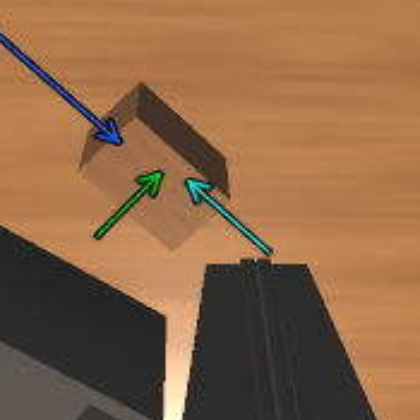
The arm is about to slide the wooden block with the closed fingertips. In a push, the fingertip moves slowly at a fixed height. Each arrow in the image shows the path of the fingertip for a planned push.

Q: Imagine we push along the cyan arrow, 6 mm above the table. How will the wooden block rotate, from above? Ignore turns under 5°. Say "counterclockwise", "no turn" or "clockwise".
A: no turn
